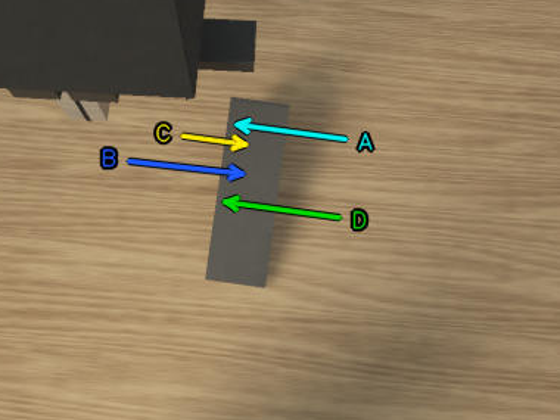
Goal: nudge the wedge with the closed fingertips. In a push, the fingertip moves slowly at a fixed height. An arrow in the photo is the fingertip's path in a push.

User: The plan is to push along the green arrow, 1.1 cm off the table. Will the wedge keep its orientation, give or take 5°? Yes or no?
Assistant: No
